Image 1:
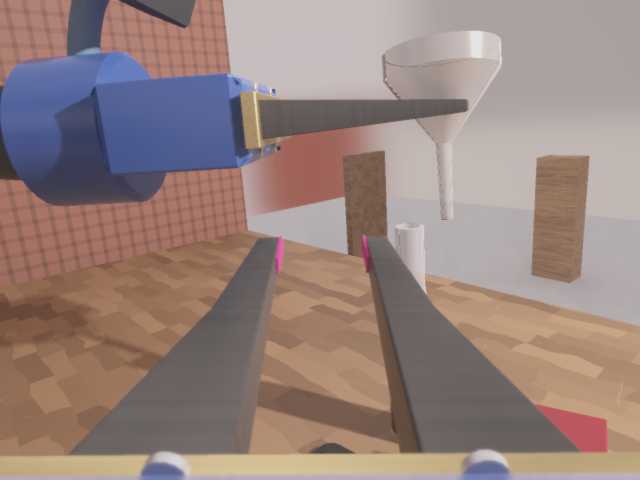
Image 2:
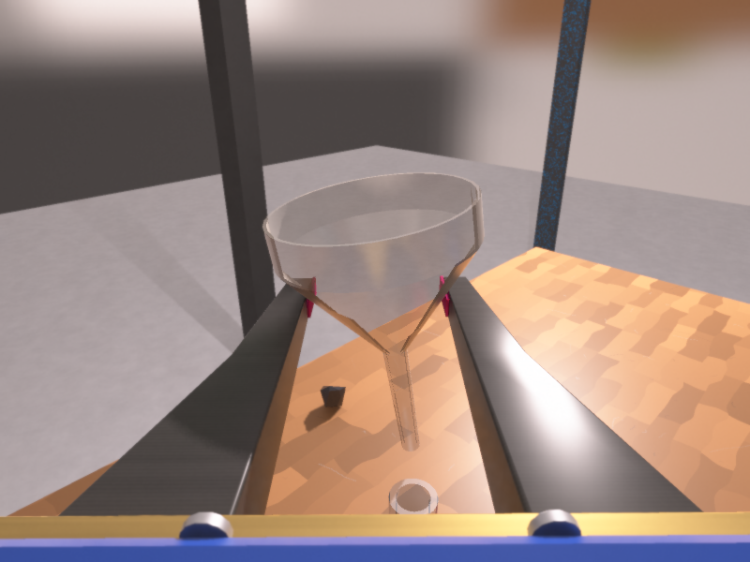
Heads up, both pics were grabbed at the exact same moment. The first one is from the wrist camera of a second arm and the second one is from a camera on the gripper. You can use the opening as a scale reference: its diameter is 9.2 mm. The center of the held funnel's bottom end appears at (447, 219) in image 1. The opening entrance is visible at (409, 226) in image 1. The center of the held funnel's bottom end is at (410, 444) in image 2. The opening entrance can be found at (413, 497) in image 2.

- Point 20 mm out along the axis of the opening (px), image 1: (408, 182)
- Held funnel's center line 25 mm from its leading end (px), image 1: (444, 163)
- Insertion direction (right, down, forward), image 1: [0.07, 0.97, 0.25]
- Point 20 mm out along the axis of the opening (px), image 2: (415, 438)
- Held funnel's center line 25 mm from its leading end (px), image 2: (399, 375)
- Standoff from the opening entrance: 2.5 mm
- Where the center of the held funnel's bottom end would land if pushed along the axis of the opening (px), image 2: (410, 451)
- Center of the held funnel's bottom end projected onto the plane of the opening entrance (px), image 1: (447, 224)

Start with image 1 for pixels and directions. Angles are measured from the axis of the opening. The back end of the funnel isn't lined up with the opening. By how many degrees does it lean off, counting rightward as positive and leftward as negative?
-2°

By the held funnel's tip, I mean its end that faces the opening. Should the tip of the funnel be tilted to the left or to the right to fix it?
The tip should be tilted to the left.

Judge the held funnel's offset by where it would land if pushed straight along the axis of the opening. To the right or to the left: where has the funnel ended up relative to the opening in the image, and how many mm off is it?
To the right, 16.8 mm

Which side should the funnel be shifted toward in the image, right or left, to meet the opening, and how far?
Left, 16.8 mm

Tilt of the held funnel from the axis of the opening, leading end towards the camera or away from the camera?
Towards

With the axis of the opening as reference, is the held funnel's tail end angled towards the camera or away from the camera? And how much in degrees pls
8° away
